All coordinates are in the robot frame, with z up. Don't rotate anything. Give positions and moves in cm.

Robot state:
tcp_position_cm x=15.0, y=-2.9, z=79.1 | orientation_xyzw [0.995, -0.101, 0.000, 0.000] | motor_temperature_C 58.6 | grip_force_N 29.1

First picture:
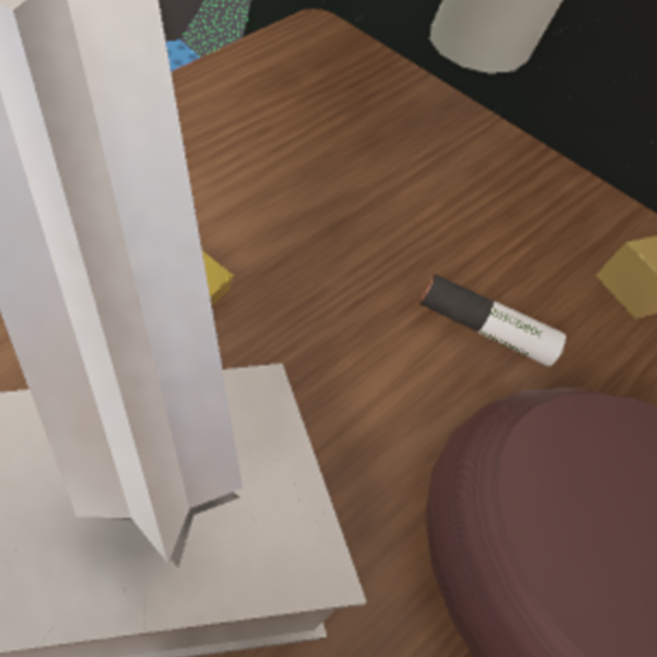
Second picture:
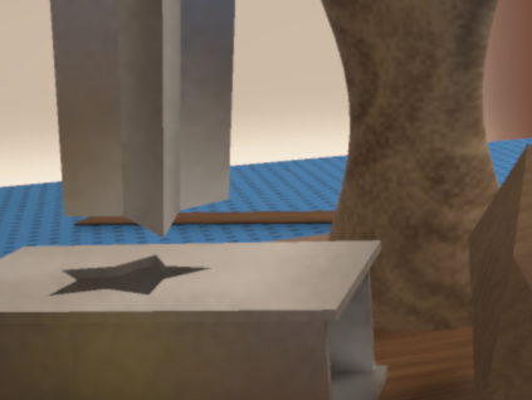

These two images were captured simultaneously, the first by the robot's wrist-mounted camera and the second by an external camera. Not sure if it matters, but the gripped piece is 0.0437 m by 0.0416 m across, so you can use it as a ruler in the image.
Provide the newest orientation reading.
[0.995, -0.101, 0.000, 0.000]
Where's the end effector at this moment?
x=15.0, y=-2.9, z=79.1
